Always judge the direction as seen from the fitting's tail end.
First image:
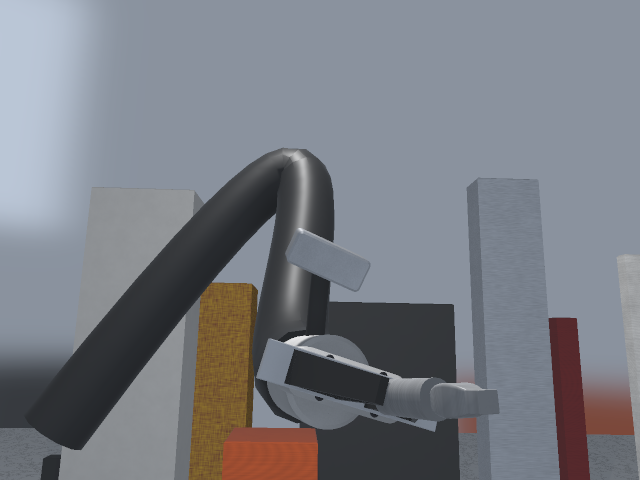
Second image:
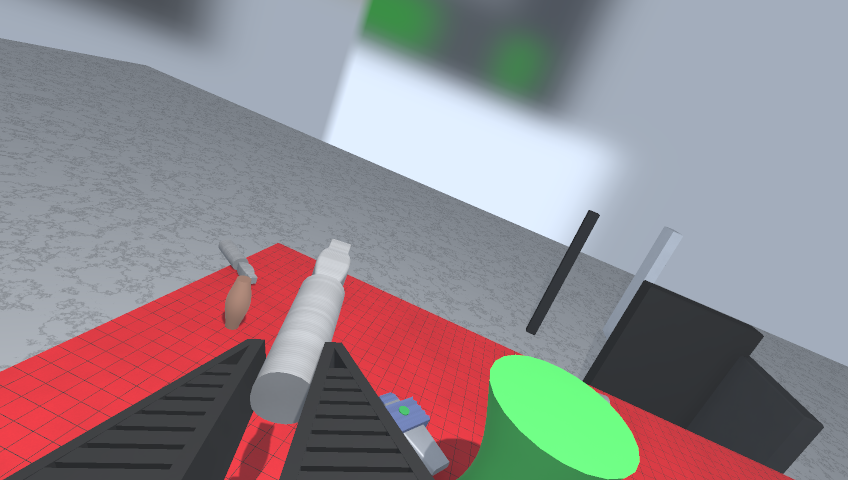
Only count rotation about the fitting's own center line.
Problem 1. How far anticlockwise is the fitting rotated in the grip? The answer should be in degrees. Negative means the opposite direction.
-16
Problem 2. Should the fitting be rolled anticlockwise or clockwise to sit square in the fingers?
Anticlockwise
